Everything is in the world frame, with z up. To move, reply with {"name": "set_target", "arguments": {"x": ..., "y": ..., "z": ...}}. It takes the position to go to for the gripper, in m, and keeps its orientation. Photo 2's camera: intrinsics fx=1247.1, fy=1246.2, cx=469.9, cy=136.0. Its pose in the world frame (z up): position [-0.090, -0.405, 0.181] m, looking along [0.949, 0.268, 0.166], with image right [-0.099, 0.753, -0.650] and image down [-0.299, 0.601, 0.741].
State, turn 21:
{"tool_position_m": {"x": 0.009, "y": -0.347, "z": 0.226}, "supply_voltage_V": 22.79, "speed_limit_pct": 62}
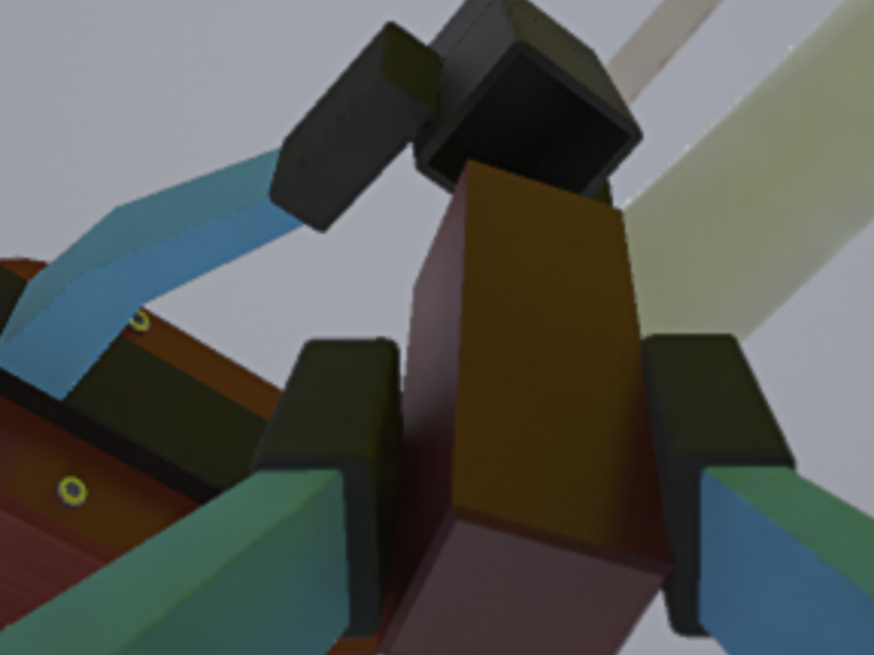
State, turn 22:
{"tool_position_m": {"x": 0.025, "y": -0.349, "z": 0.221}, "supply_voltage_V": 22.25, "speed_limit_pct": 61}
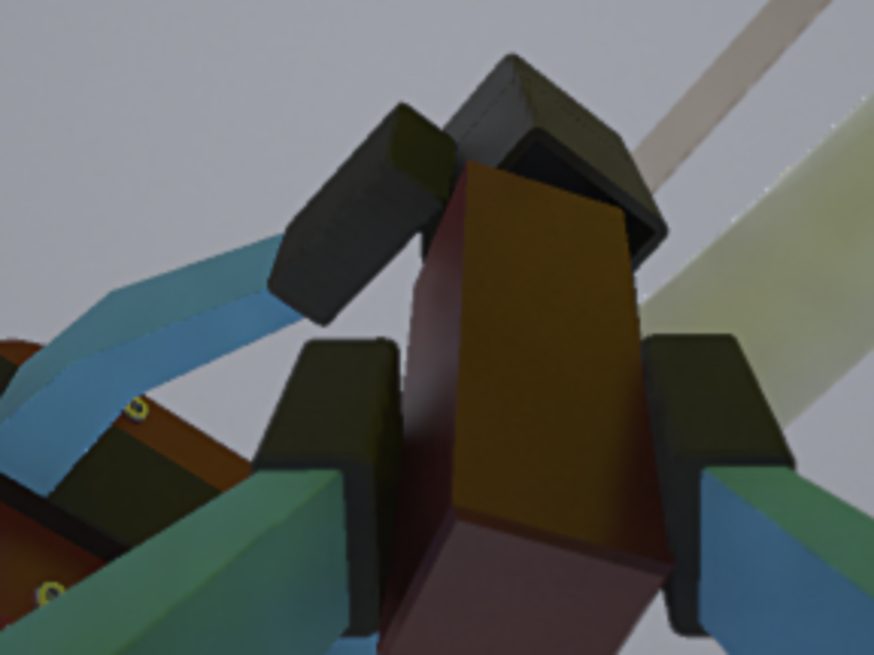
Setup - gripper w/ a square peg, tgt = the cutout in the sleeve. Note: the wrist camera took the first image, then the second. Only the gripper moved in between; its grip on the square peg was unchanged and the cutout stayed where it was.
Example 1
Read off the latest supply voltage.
22.25 V
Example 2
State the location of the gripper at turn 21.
{"x": 0.009, "y": -0.347, "z": 0.226}
